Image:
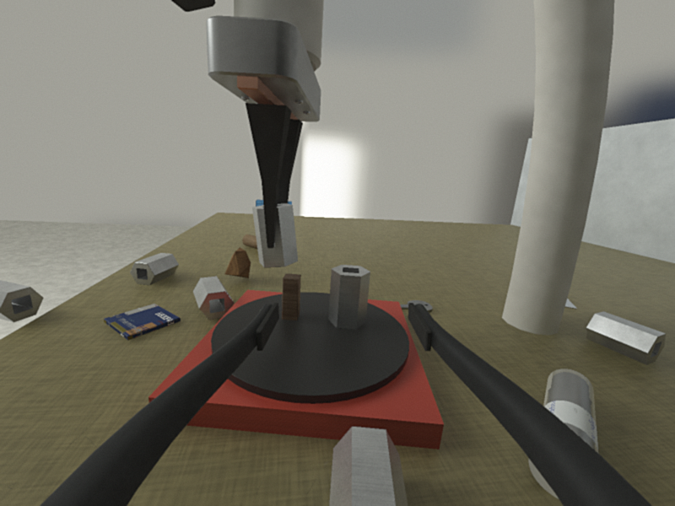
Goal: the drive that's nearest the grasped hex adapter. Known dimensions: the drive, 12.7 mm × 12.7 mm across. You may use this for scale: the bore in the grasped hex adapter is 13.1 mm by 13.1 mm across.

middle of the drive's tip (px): [292, 276]
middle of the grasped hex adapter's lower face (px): [278, 262]
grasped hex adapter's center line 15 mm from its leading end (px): [276, 243]
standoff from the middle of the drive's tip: 11.4 mm
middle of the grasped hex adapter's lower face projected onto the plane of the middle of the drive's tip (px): [278, 275]
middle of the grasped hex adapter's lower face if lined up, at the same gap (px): [292, 262]
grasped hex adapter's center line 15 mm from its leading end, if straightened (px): [279, 243]
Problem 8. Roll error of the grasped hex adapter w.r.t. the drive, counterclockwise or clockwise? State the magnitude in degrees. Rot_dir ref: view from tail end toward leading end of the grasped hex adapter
0 degrees
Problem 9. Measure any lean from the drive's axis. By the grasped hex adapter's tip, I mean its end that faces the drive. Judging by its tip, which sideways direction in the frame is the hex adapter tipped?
Right
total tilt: 7 degrees
